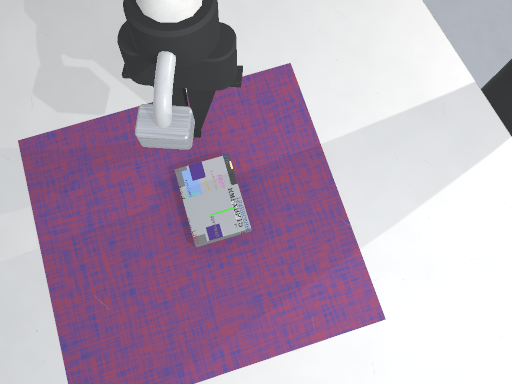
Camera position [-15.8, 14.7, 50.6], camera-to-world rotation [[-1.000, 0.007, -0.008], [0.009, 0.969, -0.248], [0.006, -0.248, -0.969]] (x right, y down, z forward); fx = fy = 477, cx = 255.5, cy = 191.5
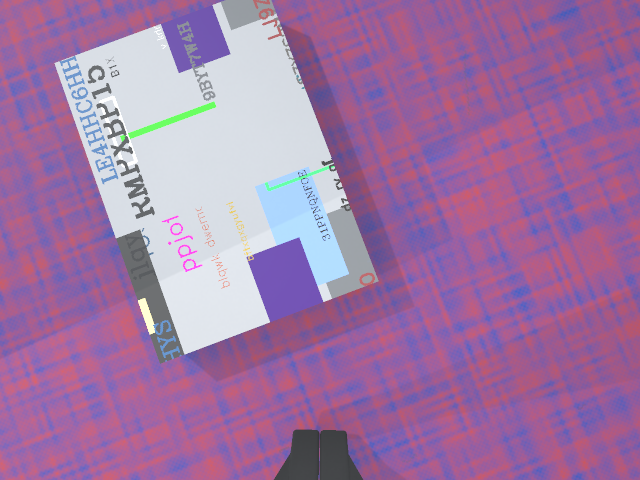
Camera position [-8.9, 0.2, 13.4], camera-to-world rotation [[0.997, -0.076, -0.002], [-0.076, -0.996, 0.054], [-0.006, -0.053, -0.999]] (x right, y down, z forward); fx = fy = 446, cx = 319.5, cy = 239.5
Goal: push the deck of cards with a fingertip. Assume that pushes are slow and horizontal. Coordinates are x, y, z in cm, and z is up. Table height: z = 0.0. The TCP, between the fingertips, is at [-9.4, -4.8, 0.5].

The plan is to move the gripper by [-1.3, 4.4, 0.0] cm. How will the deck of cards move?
It slides along with almost no turn.
